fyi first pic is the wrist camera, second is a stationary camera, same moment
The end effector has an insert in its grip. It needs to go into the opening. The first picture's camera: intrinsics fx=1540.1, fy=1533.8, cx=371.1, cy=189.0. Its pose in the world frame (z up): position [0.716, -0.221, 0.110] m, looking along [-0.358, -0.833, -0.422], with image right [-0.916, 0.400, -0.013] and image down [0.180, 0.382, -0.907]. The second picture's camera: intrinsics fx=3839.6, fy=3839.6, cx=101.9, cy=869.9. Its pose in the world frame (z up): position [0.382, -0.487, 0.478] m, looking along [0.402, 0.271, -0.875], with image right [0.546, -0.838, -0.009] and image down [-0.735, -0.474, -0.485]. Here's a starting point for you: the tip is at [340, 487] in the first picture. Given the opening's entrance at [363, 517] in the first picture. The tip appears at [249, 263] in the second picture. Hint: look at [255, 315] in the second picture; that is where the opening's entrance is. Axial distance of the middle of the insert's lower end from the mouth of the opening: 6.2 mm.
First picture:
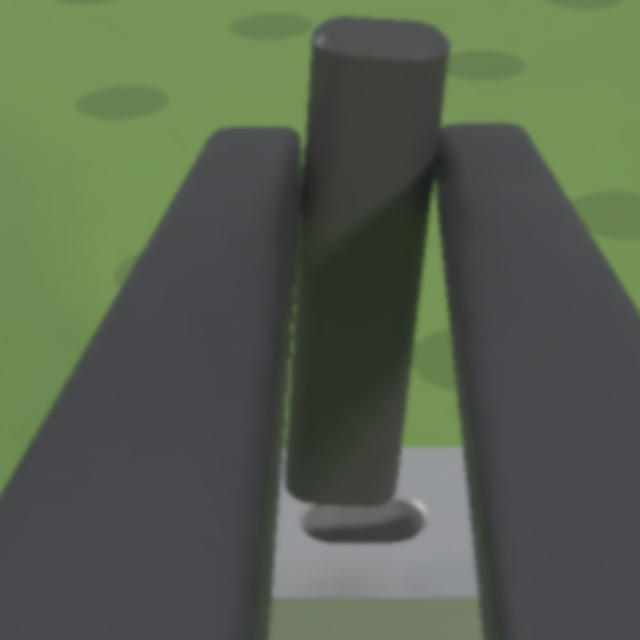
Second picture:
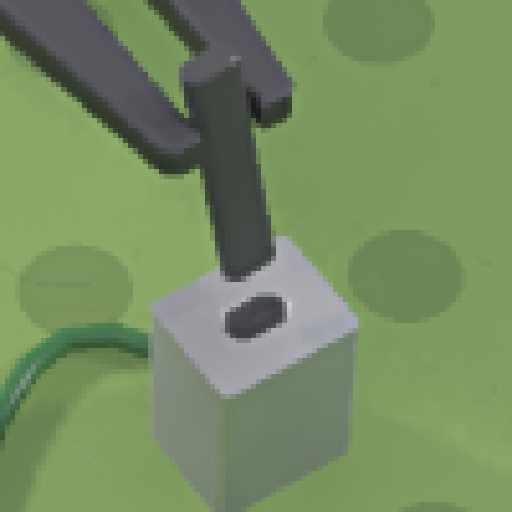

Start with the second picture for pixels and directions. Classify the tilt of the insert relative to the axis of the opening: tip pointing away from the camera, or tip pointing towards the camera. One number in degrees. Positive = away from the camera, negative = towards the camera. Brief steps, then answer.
Tip at [249, 263]
30 mm back along its center line: [219, 116]
If it were straight, that would be at [254, 127]
The difference has a component of 11.9 px away from the camera
At about 5.69 px/mm, that's 11.9 / 5.69 = 2.1 mm
Its top leans asin(2.1 / 30) = 4° that way, so its tip points towards the camera
Final answer: -4

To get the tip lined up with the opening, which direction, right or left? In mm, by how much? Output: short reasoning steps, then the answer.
Tip at [249, 263], opening at [255, 315]
Gap along the axis ≈ 6.2 mm
Pushed straight in, it lands at [248, 290]
Its miss has a component of 8.1 px left
Scale that way ≈ 6.91 px/mm
Offset = 8.1 / 6.91 = 1.2 mm
Final answer: right, 1.2 mm

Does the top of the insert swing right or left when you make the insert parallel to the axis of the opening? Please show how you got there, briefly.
Tip at [249, 263]
30 mm back along its center line: [219, 116]
If it were straight, that would be at [254, 127]
The difference has a component of 35.6 px left
At about 7.3 px/mm, that's 35.6 / 7.3 = 4.9 mm
Its top leans asin(4.9 / 30) = 9° that way, so its tip points right
Final answer: right

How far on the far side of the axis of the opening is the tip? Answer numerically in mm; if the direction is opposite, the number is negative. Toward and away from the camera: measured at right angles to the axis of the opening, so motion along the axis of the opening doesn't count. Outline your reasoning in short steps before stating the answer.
The second picture: tip at [249, 263], opening at [255, 315]
The first picture: tip at [340, 487], opening at [363, 517]
Let g be the gap along the axis, d the offset away from the second picture's camera, and s the offset to the right in the second picture
s ≈ -1.2 mm
In the second picture it looks 7.3 mm out along the axis: 0.61 g + 0.8 d = 7.3
In the first picture it looks 2.3 mm out along the axis: 0.8 g - 0.48 d + 0.36 s = 2.3
Solving: g = 6.1 mm, d = 4.5 mm
Final answer: 4.5
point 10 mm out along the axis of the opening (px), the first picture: [361, 416]
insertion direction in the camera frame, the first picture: [0.01, 0.91, 0.42]
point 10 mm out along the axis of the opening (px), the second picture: [257, 272]
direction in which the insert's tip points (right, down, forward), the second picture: [0.17, 0.54, 0.82]
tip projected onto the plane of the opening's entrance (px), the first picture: [341, 550]

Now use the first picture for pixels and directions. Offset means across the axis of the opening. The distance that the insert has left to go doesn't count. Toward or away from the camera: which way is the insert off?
Toward the camera

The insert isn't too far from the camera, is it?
No, it isn't.
